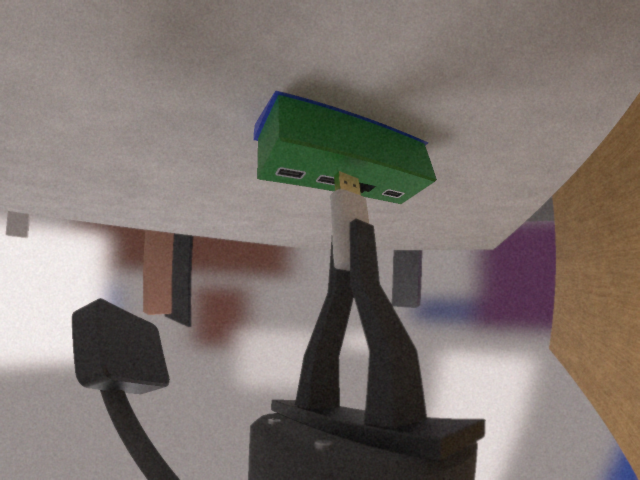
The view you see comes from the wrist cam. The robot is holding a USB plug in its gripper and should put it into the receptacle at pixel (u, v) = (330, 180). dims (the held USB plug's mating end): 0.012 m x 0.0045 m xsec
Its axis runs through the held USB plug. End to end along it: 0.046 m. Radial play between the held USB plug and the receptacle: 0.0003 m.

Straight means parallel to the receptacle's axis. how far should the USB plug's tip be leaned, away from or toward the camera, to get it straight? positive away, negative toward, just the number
-5°
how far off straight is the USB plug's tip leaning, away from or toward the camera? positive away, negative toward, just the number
+5°
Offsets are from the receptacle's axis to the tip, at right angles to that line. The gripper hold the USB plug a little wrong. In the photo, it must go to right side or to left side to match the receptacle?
Left side
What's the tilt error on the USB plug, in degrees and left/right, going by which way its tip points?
3° right
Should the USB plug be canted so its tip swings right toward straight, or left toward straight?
Left
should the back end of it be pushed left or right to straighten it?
right
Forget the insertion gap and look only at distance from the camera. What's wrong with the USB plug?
Too close to the camera.
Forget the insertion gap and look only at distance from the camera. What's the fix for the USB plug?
Move it away from the camera.
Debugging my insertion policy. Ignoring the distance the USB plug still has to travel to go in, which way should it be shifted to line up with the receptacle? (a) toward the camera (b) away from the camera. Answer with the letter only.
b
